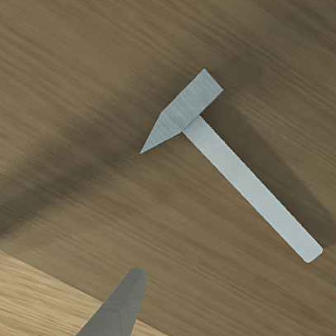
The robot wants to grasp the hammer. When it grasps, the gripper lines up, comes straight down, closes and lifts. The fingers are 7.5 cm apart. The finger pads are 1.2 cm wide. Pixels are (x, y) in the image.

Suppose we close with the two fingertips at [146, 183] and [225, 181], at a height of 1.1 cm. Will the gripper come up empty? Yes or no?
Yes
